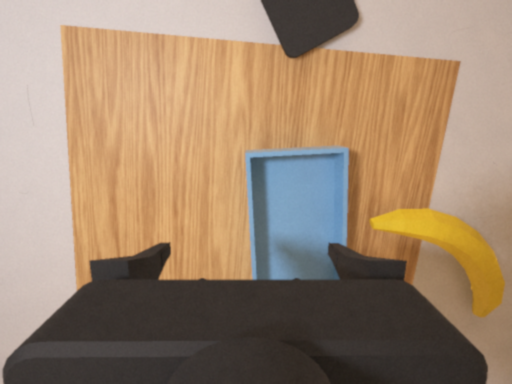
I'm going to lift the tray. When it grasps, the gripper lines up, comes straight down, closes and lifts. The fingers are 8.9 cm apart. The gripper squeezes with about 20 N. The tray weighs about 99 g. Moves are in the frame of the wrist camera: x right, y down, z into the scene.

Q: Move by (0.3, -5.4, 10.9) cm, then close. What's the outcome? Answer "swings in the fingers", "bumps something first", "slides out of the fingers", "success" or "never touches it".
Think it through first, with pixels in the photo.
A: Open fingertips: (208, 167) and (302, 168)
Their height above the table: 2.0 cm
Way in: clear.
The fingers overlap it by 1.2 cm from their tips.
Width at the pads: 0.3 cm
Once gripped, the pads press on it head-on.
Weight: about 99 g
Center of mass: (295, 234), 8.5 cm horizontally from the middle of where it's gripped
The pads can hold that.
Answer: success

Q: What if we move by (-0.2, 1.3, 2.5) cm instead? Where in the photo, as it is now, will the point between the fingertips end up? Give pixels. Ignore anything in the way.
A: (247, 260)

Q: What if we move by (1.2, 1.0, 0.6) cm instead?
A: (270, 262)
